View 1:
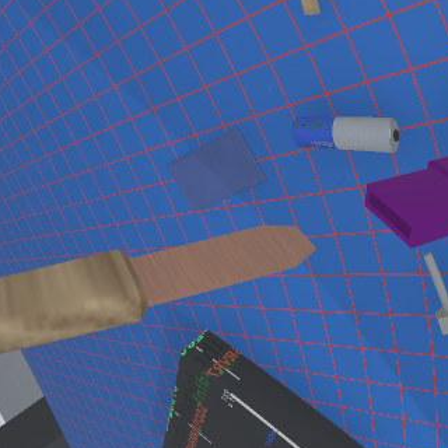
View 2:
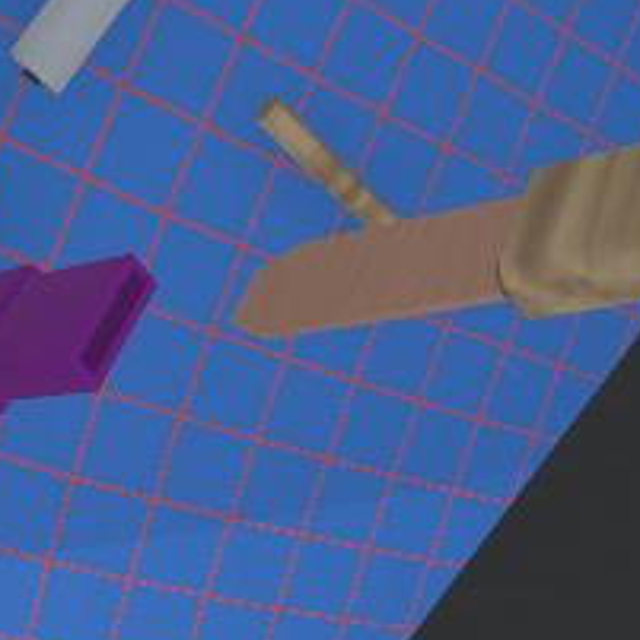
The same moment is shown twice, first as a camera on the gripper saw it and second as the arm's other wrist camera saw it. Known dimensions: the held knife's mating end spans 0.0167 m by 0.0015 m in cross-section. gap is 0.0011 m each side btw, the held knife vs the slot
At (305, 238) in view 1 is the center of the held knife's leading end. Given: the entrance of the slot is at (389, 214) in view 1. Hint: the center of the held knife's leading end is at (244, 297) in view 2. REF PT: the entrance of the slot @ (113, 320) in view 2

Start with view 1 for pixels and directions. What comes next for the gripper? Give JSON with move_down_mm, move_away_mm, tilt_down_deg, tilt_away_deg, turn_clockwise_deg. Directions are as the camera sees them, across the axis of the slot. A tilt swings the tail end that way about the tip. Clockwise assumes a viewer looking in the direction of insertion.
{"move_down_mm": 0.0, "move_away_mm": 0.0, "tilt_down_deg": 0, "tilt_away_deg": 0, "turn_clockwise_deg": 0}
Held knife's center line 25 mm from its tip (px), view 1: (219, 261)
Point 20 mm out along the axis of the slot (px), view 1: (334, 230)
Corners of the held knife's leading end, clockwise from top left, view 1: (295, 226), (315, 247), (315, 250), (295, 228)
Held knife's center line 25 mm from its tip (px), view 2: (382, 271)
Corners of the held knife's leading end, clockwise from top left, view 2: (256, 269), (259, 273), (231, 325), (228, 322)
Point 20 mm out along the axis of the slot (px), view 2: (199, 305)
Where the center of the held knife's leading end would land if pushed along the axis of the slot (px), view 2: (113, 320)
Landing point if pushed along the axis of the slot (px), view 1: (389, 214)
